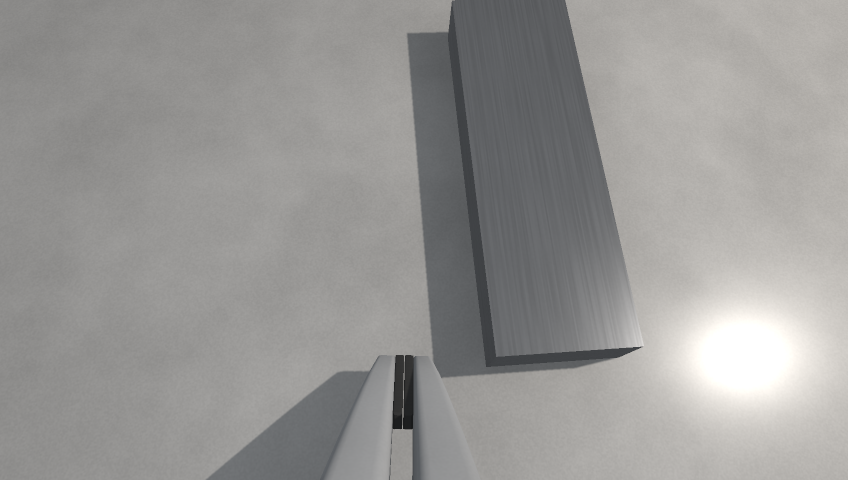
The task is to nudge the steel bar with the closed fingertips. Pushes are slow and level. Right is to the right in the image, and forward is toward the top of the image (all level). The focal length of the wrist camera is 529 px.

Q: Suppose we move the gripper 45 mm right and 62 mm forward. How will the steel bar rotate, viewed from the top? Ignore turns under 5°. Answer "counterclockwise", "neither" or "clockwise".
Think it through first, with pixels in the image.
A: The push goes from (404, 361) to (539, 176).
In the image, it goes mostly up.
The center of mass is at (528, 165). Projected to the push's height, it's at (530, 161).
The push's line passes right of the center of mass.
Pushing up, right of the center of mass, turns it counterclockwise.
Answer: counterclockwise

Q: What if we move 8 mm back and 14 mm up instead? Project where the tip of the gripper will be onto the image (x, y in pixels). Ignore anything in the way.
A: (404, 384)

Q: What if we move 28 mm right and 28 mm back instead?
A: (504, 466)

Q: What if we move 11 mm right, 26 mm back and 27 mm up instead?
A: (450, 462)

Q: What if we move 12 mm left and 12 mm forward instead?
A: (365, 321)
